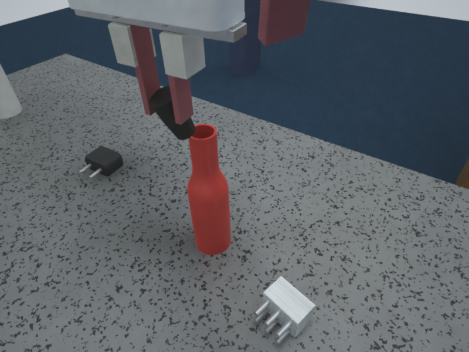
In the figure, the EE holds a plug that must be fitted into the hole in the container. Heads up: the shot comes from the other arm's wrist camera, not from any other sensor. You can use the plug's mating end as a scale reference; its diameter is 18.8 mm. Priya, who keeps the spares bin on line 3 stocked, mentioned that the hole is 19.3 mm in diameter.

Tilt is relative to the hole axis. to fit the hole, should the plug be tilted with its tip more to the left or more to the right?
left
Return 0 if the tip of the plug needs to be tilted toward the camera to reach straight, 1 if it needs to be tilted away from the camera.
0
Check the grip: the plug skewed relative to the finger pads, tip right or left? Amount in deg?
right, 9.9 degrees
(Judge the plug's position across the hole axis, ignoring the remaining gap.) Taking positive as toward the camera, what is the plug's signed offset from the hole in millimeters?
+15 mm
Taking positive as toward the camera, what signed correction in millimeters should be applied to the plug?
-15 mm
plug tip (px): [185, 131]
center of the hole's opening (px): [202, 131]
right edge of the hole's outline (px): [214, 130]
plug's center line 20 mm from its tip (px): [173, 112]
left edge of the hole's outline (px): [189, 132]
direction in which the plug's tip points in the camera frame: [0.32, 0.57, 0.76]
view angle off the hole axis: 56.7 degrees
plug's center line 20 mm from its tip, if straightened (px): [182, 107]
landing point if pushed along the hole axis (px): [187, 144]
